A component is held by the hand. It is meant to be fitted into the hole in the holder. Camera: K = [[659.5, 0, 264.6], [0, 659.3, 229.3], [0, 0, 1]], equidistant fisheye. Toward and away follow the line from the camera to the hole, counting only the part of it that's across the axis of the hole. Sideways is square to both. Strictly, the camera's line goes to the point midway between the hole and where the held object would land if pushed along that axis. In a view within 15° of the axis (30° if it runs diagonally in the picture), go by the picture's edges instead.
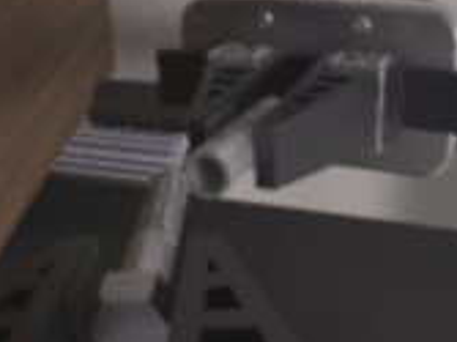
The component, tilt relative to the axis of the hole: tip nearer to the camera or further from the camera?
Further
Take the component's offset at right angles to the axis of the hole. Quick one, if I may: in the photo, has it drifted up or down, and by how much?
Up, 3.4 mm
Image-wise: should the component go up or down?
Down
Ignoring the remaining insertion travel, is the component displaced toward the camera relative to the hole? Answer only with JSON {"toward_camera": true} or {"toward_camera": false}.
{"toward_camera": true}
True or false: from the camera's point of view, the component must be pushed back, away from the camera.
True
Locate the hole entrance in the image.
(206, 175)
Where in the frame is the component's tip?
(169, 186)
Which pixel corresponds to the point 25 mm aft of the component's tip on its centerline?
(153, 242)
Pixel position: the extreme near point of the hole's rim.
(219, 164)
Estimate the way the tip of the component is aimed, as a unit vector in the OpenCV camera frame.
[-0.02, -0.45, 0.89]
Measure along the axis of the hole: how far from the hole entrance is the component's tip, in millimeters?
16.9 mm
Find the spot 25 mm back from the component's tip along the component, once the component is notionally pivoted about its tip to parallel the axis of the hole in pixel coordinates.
(105, 239)
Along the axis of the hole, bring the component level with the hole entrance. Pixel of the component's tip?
(203, 158)
